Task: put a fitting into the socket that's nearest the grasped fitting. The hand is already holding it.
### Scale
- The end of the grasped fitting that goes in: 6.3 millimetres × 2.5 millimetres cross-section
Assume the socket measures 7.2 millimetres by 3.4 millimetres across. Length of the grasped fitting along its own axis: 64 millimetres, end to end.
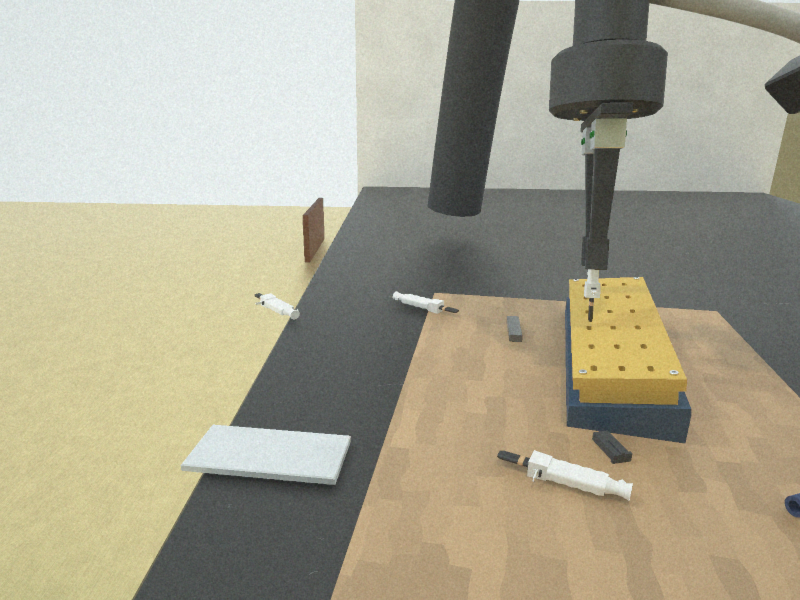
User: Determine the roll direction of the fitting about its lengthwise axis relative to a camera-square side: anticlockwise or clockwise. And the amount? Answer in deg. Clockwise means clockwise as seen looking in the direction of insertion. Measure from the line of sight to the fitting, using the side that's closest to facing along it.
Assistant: Can't tell exactly from this view: probably between 9 degrees clockwise and 38 degrees anticlockwise. A closer look or another angle would help.
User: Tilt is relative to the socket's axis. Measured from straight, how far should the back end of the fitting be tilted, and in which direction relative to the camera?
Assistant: 10°, toward the camera
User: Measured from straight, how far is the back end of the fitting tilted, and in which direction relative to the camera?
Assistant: 10°, away from the camera
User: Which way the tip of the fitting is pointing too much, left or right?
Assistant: It points too much to the left.
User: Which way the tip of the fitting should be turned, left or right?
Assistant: It should be turned to the right.
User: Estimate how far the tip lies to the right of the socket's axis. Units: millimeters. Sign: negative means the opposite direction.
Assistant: 0.5
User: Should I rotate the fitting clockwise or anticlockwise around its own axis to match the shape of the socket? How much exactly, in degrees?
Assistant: Hard to tell from this view: probably between 35 degrees clockwise and 12 degrees anticlockwise. I'd look again from closer, or from another side.
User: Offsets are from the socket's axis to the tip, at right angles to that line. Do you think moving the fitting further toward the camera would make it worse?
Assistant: No
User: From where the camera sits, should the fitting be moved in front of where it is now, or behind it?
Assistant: in front
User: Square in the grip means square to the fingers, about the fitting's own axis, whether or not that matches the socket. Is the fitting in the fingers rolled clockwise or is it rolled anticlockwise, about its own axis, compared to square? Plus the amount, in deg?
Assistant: Can't tell exactly from this view: somewhere between 9 degrees clockwise and 38 degrees anticlockwise. I'd look again from closer, or from another side.
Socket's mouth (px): (589, 327)
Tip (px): (590, 321)
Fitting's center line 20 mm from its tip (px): (592, 291)
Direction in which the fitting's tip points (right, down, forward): [-0.01, 0.99, 0.17]
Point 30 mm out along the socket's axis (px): (588, 284)
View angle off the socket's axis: 68 degrees
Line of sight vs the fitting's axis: 79 degrees
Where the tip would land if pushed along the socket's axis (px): (590, 325)
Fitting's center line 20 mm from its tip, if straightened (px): (589, 292)
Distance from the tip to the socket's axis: 3.5 mm
